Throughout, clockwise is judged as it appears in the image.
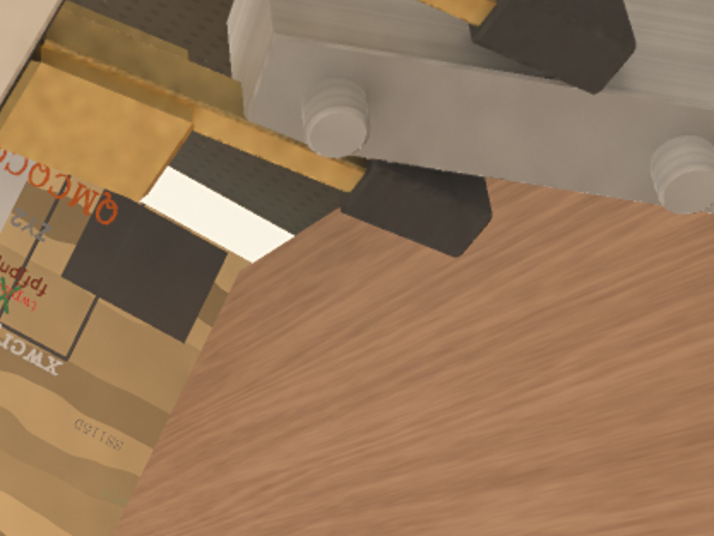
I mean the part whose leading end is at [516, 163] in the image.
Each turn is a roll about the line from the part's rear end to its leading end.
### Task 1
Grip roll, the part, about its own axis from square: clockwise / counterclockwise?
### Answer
Counterclockwise
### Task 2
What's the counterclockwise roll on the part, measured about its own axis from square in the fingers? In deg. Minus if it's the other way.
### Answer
15
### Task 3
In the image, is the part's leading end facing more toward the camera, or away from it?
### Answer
Toward
